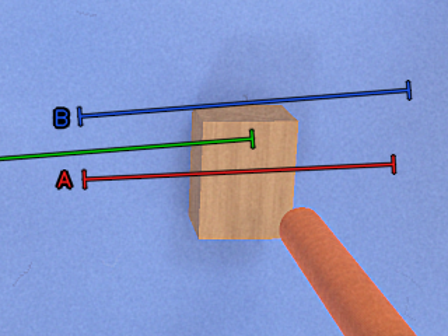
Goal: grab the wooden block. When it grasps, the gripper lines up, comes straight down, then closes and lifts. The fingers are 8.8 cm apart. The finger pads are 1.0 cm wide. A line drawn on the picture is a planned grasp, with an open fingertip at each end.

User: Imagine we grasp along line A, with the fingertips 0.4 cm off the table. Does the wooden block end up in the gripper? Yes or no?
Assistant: Yes
